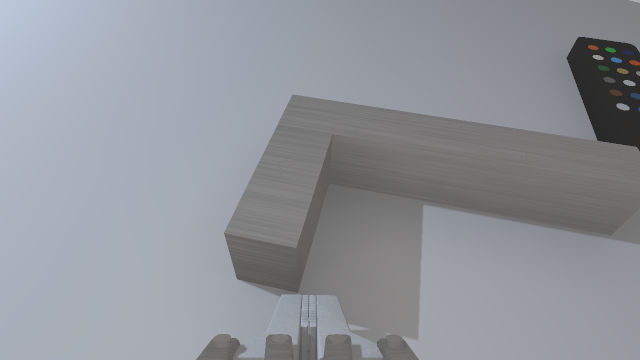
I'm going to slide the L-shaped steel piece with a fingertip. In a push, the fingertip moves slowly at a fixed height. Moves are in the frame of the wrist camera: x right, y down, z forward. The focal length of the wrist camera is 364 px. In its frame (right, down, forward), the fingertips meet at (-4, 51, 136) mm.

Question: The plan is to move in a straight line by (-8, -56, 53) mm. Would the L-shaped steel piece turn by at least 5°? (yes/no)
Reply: yes

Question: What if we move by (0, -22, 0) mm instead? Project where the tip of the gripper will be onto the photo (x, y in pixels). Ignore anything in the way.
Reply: (309, 258)
